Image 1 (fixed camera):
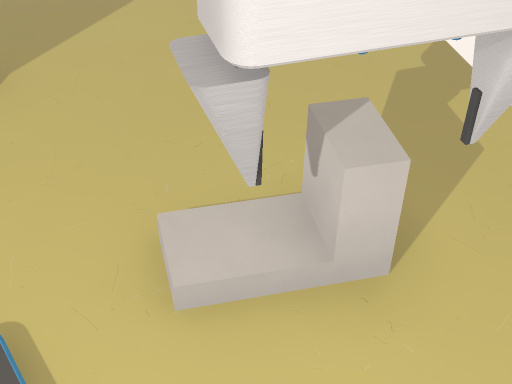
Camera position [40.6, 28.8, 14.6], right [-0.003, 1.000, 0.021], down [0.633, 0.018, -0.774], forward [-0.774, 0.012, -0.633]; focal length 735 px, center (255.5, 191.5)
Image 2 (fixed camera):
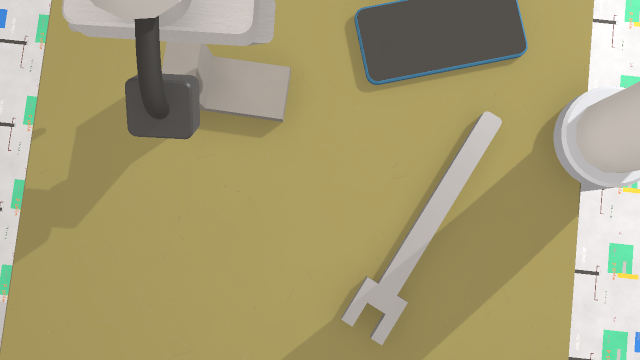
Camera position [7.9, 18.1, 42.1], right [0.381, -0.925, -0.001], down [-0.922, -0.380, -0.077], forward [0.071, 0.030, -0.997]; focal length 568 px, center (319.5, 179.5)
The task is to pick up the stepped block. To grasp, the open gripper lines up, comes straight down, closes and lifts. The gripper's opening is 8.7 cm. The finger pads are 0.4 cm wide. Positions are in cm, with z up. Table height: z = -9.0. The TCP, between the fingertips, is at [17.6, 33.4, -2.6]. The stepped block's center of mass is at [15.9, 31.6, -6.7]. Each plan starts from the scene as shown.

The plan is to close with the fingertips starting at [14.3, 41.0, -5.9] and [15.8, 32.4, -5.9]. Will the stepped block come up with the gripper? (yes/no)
no

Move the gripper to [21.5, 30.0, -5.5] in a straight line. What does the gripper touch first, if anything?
Nothing

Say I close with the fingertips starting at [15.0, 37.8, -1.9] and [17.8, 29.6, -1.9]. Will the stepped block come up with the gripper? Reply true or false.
false

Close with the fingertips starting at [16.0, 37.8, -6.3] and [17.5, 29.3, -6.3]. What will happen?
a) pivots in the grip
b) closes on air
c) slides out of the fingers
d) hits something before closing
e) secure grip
e

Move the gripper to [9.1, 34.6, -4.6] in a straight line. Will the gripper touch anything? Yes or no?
No

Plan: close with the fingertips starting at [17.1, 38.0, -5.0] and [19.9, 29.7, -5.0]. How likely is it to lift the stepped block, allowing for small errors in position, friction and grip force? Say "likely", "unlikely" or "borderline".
unlikely

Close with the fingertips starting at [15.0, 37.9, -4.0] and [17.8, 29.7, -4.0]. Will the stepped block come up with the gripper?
Yes.

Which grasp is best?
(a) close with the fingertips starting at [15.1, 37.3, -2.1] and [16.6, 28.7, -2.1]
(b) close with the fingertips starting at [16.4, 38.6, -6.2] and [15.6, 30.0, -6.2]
(b)

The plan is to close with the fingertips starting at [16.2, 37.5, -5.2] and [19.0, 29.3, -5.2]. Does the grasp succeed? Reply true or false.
true

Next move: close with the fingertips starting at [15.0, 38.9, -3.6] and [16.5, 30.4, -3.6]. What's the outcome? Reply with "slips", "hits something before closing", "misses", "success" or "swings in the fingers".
success

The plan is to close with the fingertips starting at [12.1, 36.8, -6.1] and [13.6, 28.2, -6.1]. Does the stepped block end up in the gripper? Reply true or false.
true
